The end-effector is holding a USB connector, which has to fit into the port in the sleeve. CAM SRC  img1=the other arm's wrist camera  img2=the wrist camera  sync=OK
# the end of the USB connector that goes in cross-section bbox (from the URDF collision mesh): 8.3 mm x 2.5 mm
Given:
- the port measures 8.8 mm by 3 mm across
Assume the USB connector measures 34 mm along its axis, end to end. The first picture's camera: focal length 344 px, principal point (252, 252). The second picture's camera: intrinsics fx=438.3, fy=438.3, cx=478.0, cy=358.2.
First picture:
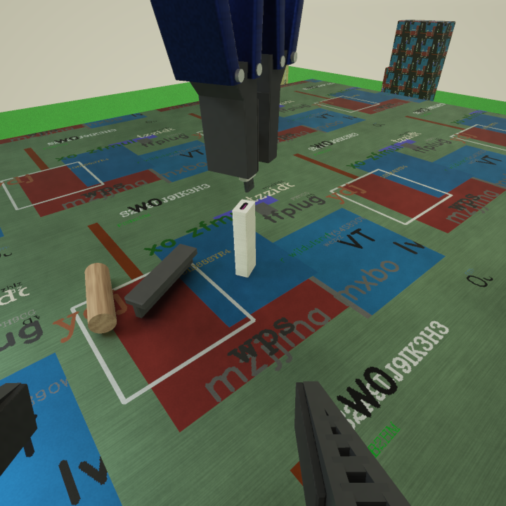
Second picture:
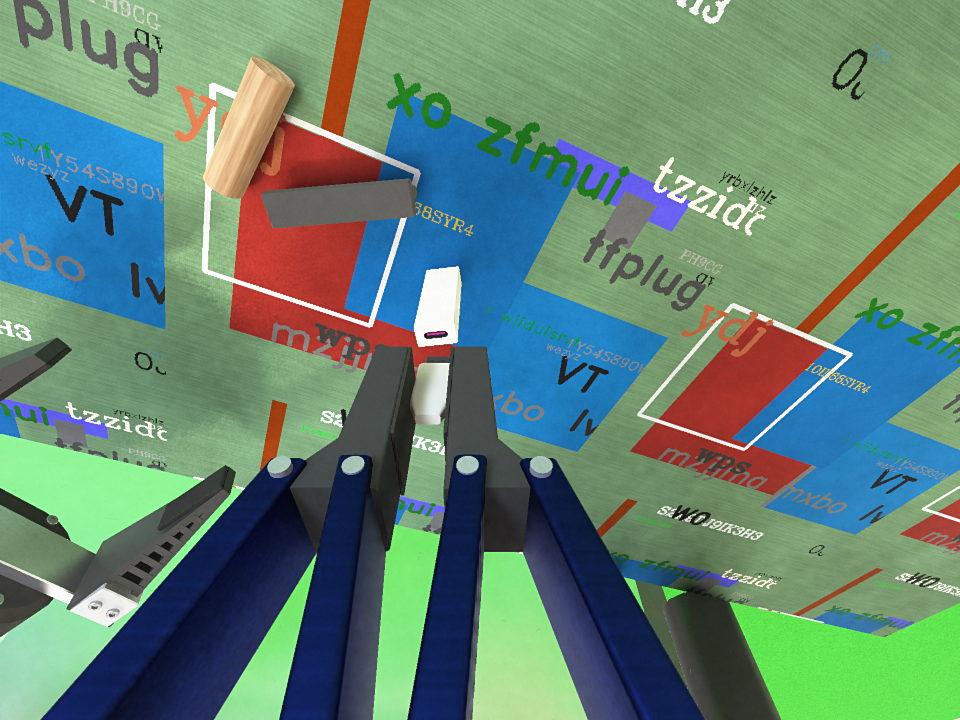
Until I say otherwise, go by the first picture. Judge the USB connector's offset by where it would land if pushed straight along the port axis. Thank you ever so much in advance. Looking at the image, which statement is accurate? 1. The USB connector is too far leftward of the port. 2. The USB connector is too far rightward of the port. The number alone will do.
2
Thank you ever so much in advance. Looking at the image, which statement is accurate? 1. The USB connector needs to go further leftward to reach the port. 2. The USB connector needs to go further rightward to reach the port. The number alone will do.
1
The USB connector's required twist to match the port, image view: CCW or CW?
CCW
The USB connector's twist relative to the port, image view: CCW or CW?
CW
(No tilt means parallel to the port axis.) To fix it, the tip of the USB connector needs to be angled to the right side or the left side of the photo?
It needs to be angled to the left side.
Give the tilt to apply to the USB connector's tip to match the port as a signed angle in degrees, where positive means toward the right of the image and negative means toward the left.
-6.3°
